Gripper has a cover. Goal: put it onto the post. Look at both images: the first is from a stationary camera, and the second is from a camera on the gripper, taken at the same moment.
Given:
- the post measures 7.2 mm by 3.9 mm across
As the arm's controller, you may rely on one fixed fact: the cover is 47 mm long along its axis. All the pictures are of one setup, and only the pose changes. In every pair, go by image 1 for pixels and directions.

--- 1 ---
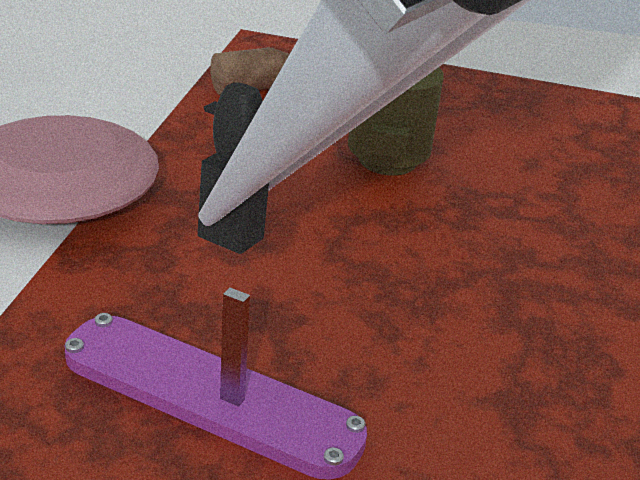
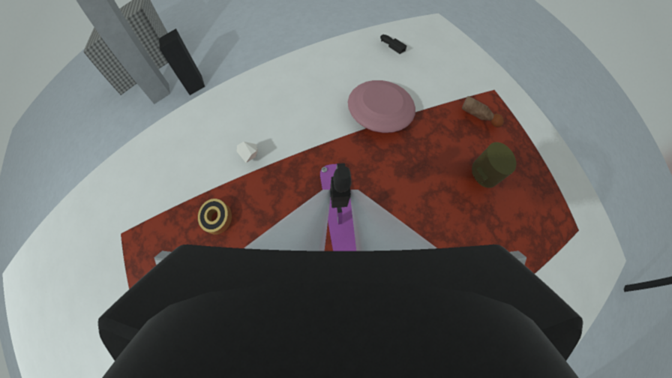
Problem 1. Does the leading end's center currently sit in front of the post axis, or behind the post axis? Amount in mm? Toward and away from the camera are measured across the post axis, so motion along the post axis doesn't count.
1 mm behind

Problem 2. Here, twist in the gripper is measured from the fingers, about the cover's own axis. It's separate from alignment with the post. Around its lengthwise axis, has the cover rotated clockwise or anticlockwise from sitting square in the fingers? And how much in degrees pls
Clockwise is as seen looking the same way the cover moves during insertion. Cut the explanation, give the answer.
6° anticlockwise

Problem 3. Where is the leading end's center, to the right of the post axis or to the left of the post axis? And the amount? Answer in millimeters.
2 mm left
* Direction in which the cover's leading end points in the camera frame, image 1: [-0.11, 0.86, 0.50]

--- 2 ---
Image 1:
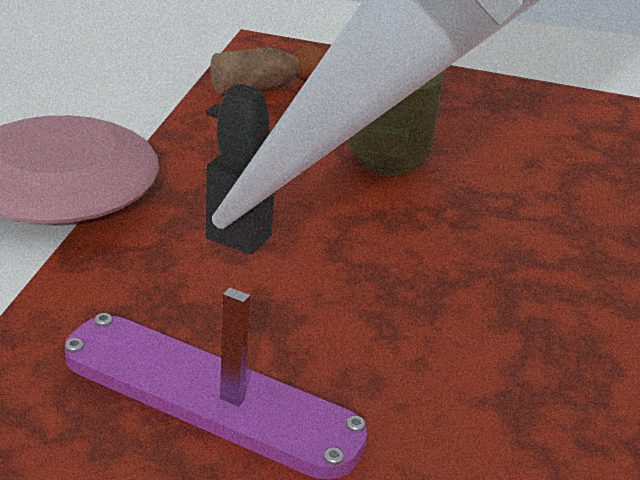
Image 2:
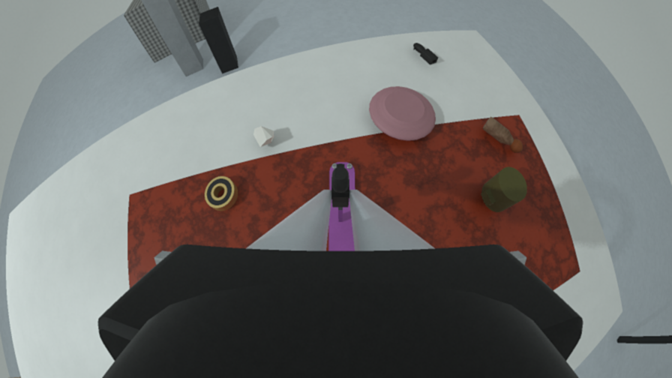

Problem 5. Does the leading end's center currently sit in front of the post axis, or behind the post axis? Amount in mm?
0 mm

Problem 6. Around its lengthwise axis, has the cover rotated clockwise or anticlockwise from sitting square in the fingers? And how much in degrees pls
0°

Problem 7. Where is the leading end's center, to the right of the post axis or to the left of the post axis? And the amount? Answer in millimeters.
0 mm
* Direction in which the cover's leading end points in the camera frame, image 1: [-0.08, 0.82, 0.56]

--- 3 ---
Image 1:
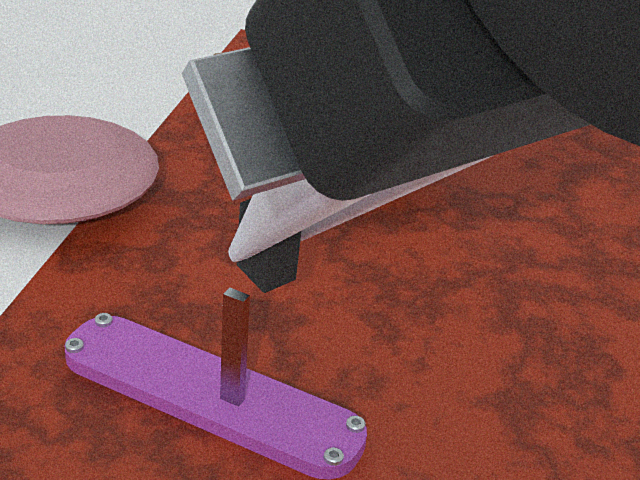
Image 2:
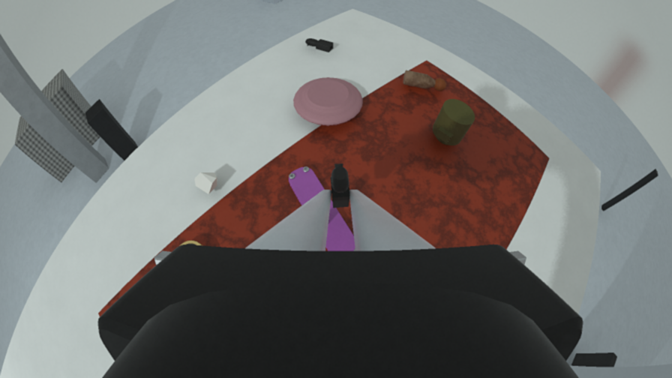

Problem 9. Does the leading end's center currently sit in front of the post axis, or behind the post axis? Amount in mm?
9 mm behind

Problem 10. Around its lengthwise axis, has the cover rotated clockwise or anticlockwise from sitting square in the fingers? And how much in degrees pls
5° anticlockwise

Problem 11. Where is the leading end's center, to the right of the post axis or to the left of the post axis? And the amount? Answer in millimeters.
9 mm right
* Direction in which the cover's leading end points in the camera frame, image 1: [-0.10, 0.76, 0.64]

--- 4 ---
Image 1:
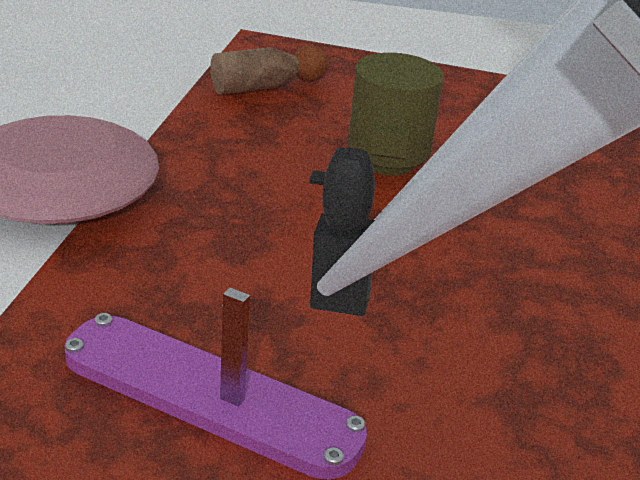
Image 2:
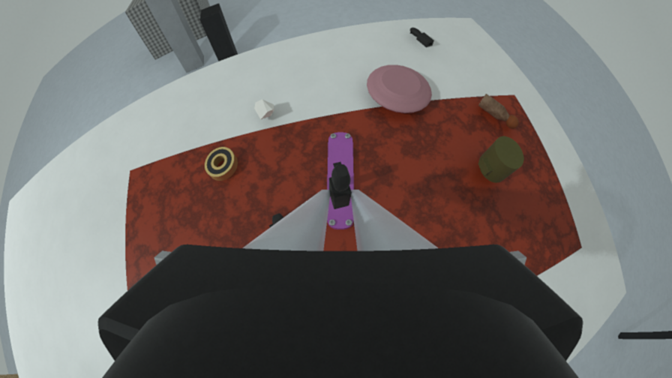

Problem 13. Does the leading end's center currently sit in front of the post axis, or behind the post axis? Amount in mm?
14 mm in front

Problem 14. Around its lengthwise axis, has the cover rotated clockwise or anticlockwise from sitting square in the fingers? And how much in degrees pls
16° anticlockwise

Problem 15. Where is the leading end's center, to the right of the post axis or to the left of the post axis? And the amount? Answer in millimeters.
31 mm right
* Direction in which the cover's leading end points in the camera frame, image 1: [-0.05, 0.86, 0.51]

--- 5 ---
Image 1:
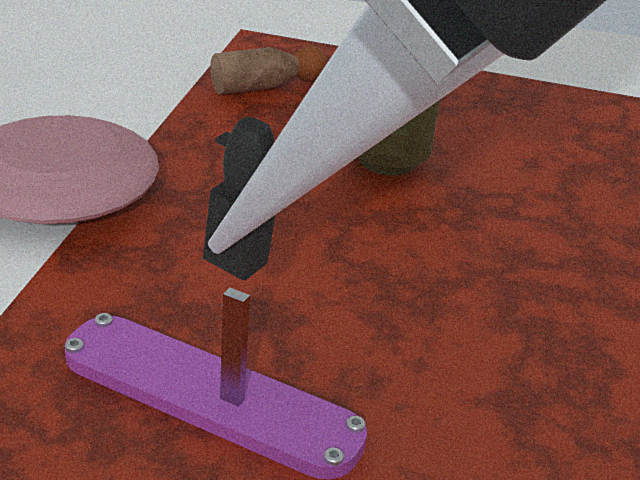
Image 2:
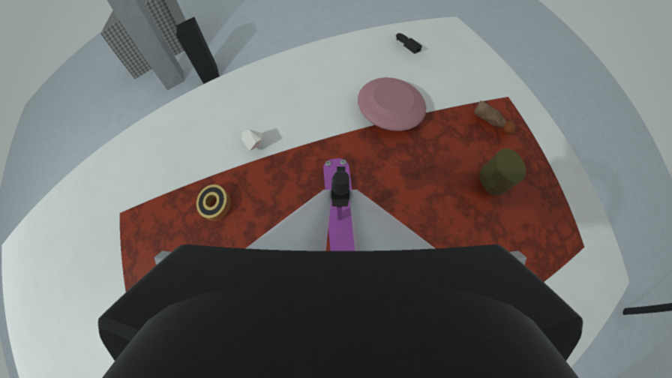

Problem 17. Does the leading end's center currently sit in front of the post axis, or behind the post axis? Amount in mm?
1 mm behind

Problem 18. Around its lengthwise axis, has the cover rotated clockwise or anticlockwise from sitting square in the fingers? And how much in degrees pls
0°

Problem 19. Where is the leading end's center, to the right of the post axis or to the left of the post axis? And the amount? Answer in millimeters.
1 mm left
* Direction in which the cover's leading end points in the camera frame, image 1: [-0.16, 0.80, 0.58]

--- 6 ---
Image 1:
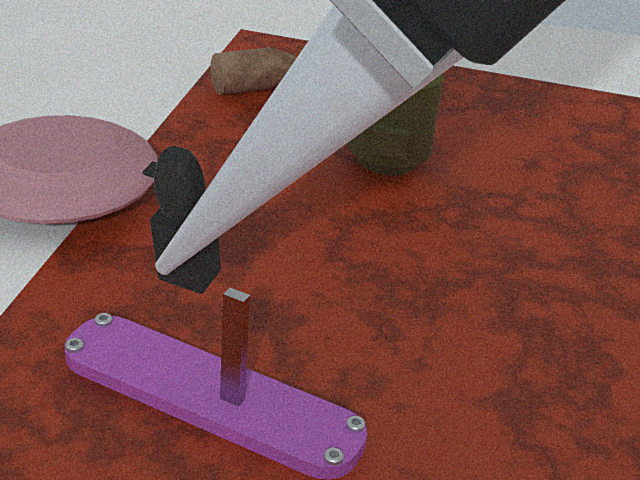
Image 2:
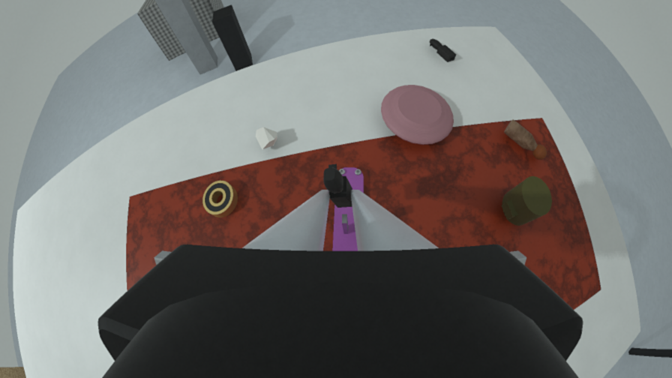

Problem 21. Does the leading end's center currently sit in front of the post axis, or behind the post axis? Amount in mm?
8 mm behind

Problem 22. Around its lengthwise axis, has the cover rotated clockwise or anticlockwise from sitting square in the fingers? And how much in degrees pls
0°

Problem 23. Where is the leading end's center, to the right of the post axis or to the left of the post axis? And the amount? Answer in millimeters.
14 mm left
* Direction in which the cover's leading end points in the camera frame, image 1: [-0.01, 0.73, 0.69]
